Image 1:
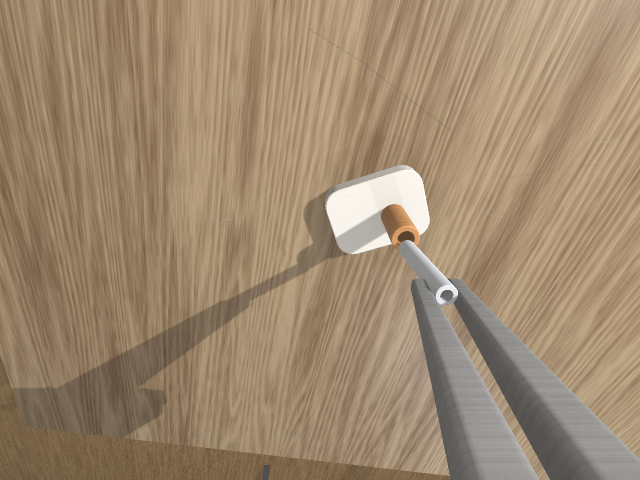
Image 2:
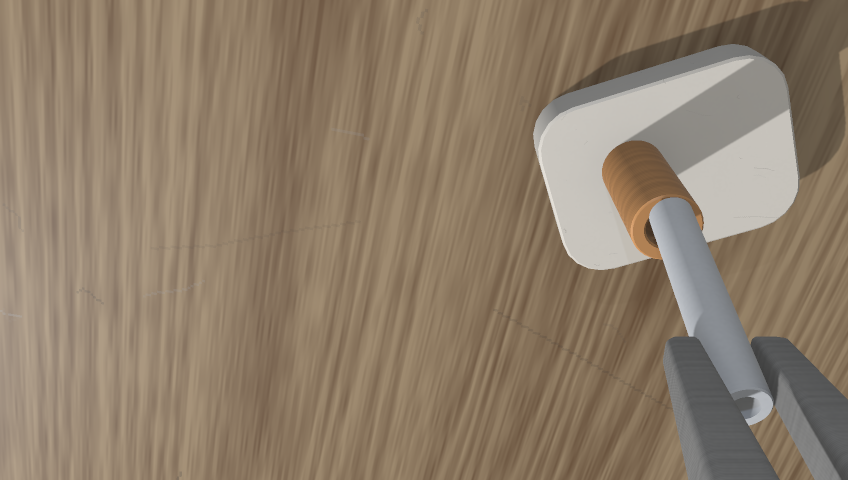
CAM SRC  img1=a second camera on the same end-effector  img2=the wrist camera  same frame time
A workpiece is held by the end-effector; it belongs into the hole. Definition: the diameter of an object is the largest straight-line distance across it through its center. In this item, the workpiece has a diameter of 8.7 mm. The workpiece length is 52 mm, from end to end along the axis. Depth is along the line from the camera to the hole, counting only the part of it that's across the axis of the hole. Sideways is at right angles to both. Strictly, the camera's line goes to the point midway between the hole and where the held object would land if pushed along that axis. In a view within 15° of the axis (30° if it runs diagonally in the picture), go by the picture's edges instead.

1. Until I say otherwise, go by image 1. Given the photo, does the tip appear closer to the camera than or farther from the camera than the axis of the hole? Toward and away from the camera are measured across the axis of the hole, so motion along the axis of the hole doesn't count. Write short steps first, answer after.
Image 1: tip at (406, 247), hole at (405, 239)
Image 2: tip at (670, 215), hole at (667, 228)
Let g be the gap along the axis, d the offset away from image 1's camera, and s the offset to the right in image 1
s ≈ -1.7 mm
In image 1 it looks 4.2 mm out along the axis: 0.51 g + 0.86 d + 0.01 s = 4.2
In image 2 it looks -2.0 mm out along the axis: 0.51 g - 0.86 d - 0.05 s = -2.0
Solving: g = 2.1 mm, d = 3.7 mm
=> Farther
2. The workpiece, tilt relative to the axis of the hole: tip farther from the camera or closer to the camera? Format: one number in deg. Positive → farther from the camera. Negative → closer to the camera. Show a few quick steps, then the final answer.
If it were straight, the workpiece would be seen about 32° from end-on
It's seen about 26° from end-on
Its rear end leans 32 - 26 = 6° closer to the camera, so its tip points farther from the camera
=> +6
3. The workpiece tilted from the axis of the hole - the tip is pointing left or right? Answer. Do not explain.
Left
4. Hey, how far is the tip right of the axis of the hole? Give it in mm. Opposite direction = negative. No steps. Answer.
-1.7
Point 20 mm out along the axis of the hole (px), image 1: (416, 258)
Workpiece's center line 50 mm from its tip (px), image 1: (444, 292)
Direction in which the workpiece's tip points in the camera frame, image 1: [-0.03, -0.32, 0.95]
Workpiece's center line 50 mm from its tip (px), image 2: (740, 397)
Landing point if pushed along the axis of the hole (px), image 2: (668, 210)
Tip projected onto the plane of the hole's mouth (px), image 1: (405, 246)
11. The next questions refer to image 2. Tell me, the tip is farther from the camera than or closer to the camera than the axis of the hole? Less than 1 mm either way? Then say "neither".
Closer
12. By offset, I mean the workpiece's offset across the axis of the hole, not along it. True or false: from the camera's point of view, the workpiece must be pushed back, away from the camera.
True
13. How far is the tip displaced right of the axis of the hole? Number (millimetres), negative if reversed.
+1.9
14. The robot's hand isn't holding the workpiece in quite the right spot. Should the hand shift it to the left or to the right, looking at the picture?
It should shift it to the left.
